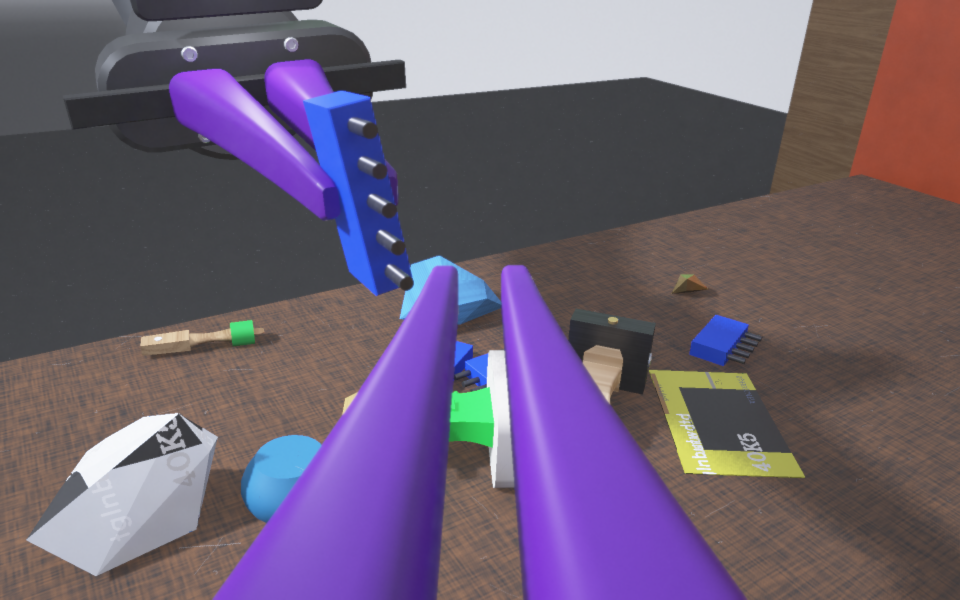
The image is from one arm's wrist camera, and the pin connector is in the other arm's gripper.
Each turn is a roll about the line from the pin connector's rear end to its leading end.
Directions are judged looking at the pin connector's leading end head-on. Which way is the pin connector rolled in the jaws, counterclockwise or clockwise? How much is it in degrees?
counterclockwise, 7 degrees
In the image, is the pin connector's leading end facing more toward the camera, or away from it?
toward
